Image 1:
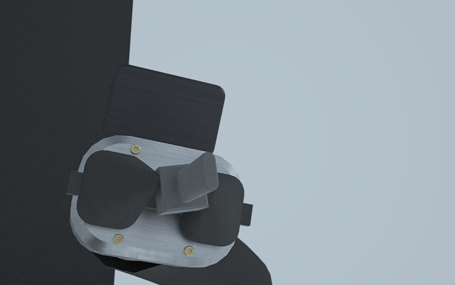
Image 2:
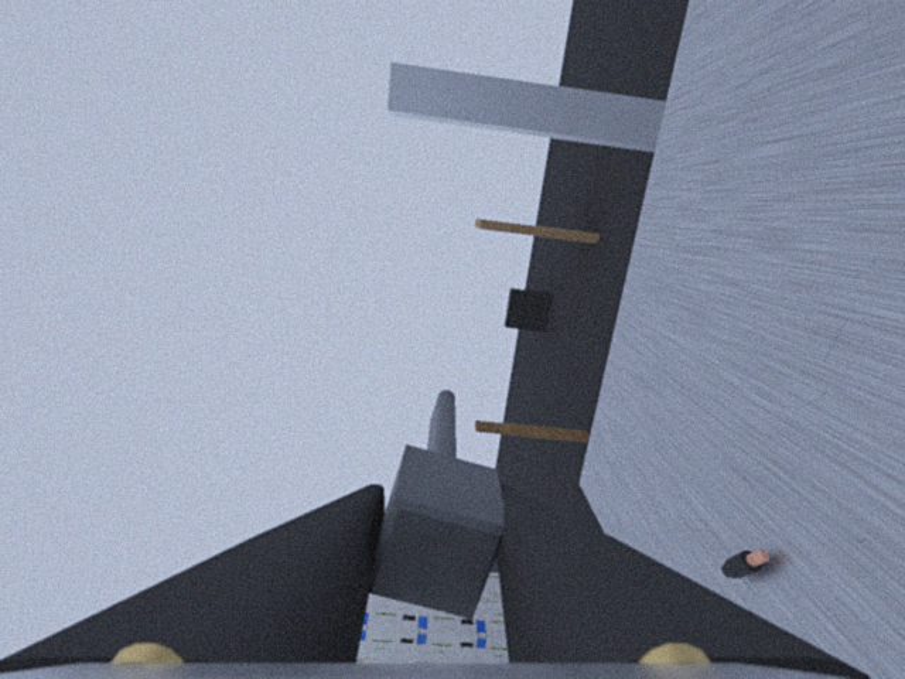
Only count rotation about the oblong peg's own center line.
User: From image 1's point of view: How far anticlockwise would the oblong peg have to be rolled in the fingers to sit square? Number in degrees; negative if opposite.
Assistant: -17

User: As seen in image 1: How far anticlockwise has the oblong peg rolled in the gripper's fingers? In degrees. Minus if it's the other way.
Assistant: 17

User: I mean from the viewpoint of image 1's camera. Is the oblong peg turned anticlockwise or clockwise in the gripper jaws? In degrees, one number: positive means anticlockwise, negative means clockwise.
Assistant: 17

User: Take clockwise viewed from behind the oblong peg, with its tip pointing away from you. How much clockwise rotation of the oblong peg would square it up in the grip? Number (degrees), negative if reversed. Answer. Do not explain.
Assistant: -17
